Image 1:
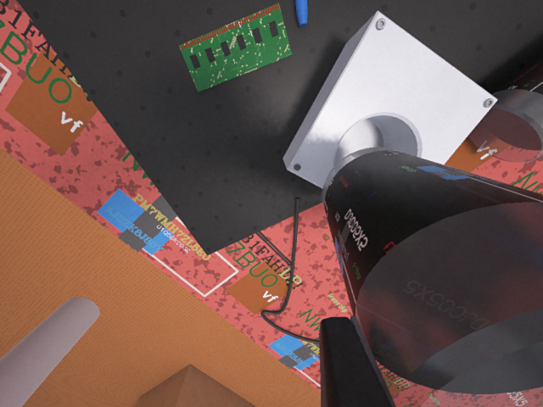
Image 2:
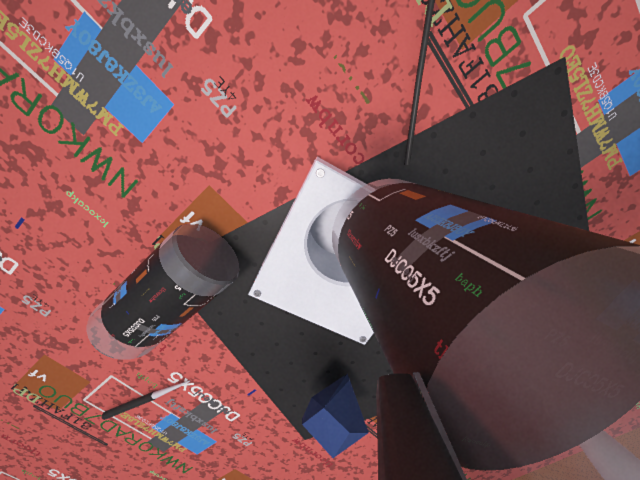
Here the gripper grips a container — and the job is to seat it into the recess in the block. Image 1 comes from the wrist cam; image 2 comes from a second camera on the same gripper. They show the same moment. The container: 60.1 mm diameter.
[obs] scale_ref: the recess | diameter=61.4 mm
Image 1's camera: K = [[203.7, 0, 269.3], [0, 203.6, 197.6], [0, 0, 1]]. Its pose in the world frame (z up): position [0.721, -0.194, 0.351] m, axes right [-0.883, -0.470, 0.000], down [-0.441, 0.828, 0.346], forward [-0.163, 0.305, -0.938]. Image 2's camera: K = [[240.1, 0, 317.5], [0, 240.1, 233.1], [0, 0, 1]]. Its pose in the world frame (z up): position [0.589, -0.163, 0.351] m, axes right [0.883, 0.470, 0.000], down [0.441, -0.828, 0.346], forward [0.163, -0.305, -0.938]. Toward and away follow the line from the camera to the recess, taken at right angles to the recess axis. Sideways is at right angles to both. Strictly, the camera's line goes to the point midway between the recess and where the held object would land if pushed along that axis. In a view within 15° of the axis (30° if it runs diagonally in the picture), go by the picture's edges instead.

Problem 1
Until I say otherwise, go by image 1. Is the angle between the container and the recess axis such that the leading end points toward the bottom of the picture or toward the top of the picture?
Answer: up
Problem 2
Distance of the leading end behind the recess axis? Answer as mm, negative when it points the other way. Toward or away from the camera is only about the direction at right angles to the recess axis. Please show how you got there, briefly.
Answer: Image 1: leading end at [368, 193], recess at [376, 159]
Image 2: leading end at [383, 232], recess at [351, 245]
Let g be the gap along the axis, d the offset away from image 1's camera, and s the offset downward in image 1
s ≈ 22.3 mm
In image 1 it looks 4.7 mm out along the axis: 0.48 g + 0.87 d - 0.12 s = 4.7
In image 2 it looks -1.5 mm out along the axis: 0.41 g - 0.65 d - 0.64 s = -1.5
Solving: g = 23.8 mm, d = -4.6 mm
=> -4.6
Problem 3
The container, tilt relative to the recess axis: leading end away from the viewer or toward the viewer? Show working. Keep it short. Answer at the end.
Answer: If it were straight, the container would be seen about 32° from end-on
It's seen about 25° from end-on
Its tail end leans 32 - 25 = 7° toward the viewer, so its leading end points away from the viewer
=> away
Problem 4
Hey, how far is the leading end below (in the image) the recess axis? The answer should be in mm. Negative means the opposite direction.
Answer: 22.3
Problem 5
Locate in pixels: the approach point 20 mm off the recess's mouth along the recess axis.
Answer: [392, 165]
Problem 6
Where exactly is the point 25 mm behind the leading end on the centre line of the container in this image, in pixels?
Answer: [382, 208]
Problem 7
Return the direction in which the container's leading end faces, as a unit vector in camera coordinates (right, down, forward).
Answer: [0.14, -0.35, 0.93]
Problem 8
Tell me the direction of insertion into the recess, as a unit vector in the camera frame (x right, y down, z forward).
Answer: [0.00, -0.35, 0.94]
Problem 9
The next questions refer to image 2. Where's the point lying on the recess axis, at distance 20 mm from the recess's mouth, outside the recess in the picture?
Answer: [356, 258]
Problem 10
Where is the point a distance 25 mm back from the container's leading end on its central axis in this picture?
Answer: [404, 250]
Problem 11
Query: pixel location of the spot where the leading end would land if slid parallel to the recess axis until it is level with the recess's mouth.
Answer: [374, 220]
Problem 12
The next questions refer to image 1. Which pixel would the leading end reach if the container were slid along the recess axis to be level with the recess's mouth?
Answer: [354, 183]
